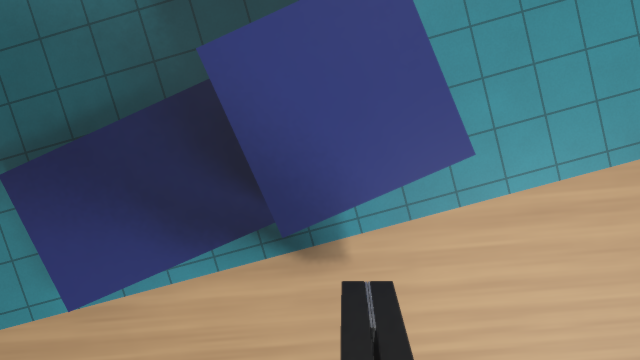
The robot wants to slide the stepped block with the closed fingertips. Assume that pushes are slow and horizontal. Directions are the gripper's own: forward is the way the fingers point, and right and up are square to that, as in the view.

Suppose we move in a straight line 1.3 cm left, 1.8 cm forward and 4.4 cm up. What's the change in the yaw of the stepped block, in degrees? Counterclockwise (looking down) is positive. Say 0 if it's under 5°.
8

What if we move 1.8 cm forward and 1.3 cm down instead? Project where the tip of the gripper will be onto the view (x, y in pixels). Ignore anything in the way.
(361, 293)

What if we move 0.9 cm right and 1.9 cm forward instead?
(383, 266)

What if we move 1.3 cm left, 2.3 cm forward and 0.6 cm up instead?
(330, 249)
